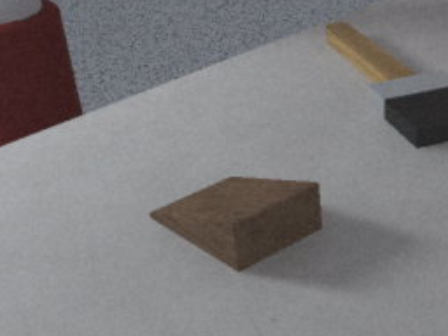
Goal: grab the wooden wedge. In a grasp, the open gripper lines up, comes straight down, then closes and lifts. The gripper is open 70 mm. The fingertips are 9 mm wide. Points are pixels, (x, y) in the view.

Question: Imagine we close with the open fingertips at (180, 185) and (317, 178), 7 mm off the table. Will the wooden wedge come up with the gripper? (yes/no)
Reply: no
